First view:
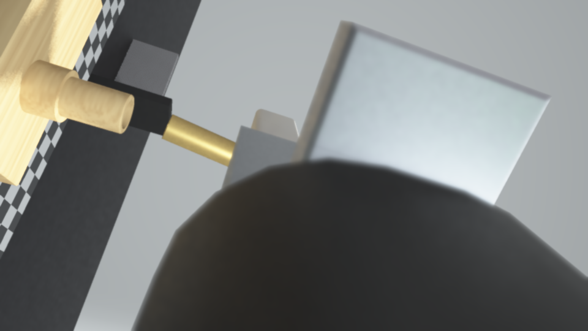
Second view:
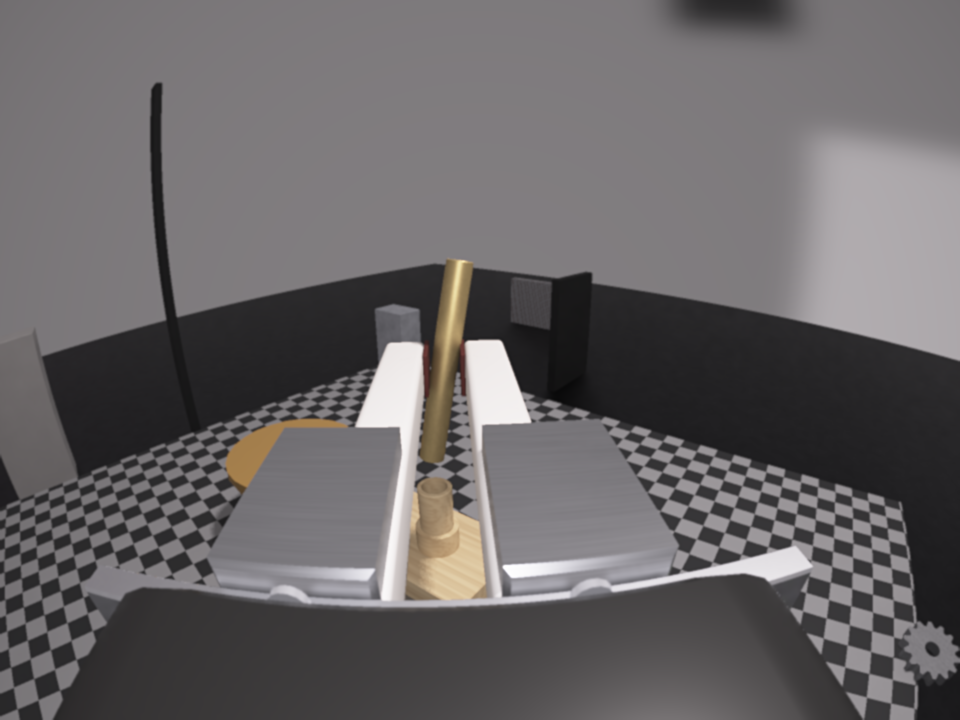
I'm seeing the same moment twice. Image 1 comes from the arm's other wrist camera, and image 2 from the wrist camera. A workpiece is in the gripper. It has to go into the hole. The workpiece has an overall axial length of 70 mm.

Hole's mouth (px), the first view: (127, 114)
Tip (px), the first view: (167, 126)
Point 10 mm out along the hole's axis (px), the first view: (157, 123)
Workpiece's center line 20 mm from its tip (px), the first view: (222, 150)
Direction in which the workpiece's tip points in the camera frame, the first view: [-0.86, -0.39, -0.33]
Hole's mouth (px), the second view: (434, 486)
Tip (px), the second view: (431, 457)
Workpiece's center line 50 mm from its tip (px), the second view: (451, 319)
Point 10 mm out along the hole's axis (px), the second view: (432, 464)
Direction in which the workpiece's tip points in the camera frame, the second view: [-0.16, 0.96, 0.22]
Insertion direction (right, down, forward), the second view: [0.00, 0.94, 0.34]
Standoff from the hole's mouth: 13.1 mm
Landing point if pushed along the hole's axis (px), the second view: (433, 486)
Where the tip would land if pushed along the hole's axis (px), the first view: (127, 114)
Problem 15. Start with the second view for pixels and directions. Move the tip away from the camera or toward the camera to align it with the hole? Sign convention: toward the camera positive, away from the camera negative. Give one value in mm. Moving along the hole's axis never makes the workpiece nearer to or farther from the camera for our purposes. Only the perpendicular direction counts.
-0.3
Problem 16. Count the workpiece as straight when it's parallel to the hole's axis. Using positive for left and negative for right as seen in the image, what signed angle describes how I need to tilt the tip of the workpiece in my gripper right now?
-9.9°
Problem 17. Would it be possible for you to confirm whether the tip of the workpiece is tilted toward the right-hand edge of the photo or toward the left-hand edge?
It is tilted toward the left-hand edge.
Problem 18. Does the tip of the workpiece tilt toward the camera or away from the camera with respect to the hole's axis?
Toward
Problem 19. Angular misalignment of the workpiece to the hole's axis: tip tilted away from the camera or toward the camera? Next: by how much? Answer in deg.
Toward, 6.0 deg
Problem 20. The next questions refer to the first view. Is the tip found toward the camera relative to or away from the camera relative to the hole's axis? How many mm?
Toward, 0.3 mm
